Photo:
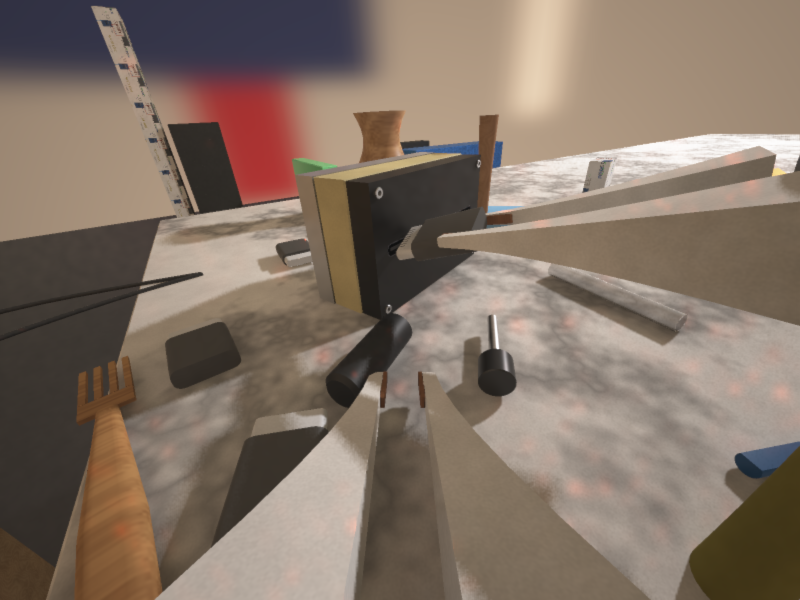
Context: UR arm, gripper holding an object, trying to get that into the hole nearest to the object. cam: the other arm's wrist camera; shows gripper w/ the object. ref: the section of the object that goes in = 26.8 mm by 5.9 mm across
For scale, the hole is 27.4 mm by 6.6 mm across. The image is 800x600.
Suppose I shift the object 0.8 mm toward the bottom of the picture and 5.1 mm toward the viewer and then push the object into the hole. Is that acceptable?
Not yet. That move goes the wrong way. Swing the object's rear end 20° toward the bottom of the picture, pivoting on its leading end. Turn it 17° clockwise, as seen from its rear end. Shift the object 0.8 mm toward the bottom of the picture and 5.1 mm away from the viewer. Then guide it straight in.
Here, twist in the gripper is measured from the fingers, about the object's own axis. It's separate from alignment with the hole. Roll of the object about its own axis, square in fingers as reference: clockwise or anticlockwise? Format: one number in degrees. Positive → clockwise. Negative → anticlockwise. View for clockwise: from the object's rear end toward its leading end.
-18
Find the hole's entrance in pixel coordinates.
(403, 244)
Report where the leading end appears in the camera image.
(406, 243)
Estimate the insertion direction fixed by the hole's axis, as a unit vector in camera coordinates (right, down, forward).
[-0.80, -0.27, 0.54]
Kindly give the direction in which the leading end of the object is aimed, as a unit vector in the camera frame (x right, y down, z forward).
[-0.83, 0.07, 0.55]
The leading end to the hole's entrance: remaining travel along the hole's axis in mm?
5.6 mm
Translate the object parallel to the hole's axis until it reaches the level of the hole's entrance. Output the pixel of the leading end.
(398, 241)
